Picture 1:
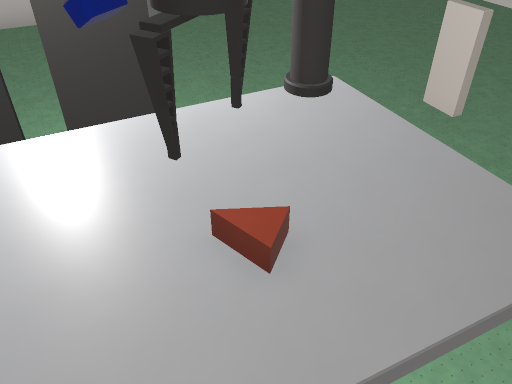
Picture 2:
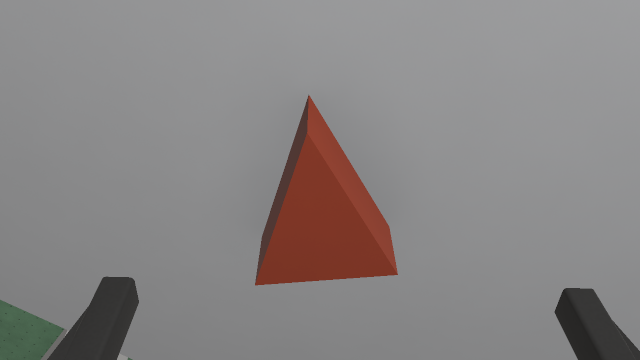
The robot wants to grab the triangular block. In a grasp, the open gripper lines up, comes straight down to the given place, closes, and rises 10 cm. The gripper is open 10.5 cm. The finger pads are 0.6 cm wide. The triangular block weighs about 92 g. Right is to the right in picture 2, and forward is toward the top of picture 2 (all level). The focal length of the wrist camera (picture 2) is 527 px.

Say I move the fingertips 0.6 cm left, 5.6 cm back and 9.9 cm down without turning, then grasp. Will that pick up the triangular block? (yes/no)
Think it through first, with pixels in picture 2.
Open fingertips: (210, 224) and (436, 230)
Their height above the table: 2.9 cm
Way in: clear.
The fingers overlap it by 0.8 cm from their tips.
Width at the pads: 4.9 cm
Once gripped, the pads press on it about 25° from head-on.
Weight: about 92 g
Center of mass: (320, 212), 0.2 cm horizontally from the middle of where it's gripped
The pads can hold that.
Answer: yes
